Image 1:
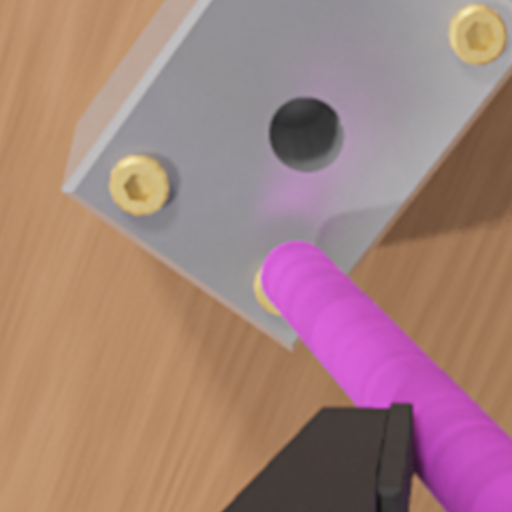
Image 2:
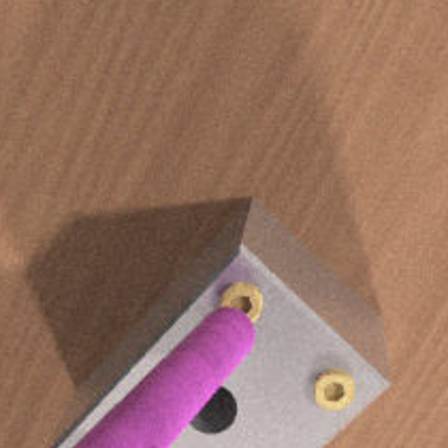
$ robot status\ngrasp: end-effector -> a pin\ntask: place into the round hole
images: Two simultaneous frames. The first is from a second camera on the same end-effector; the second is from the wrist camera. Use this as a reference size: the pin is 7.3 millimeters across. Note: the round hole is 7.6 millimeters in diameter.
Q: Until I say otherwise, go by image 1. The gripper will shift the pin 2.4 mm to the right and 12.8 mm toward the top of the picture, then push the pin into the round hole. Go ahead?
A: No. Swing the pin's rear end 11.0° to the left, pivoting on its tip. Then make that move, and slide it straight in.
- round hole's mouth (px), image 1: [306, 135]
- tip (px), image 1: [296, 276]
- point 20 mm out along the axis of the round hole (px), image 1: [322, 184]
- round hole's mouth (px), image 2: [210, 409]
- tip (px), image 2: [228, 333]
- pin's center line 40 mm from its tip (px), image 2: [128, 441]
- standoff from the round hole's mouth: 5.9 mm
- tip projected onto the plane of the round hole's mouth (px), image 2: [231, 321]
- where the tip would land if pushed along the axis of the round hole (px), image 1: [292, 259]
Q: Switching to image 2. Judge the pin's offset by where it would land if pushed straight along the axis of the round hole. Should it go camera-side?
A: No.
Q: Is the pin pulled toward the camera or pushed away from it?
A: pulled
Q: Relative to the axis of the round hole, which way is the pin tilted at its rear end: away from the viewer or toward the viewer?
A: away
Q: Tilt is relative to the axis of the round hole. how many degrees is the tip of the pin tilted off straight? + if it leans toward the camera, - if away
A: +2.3°
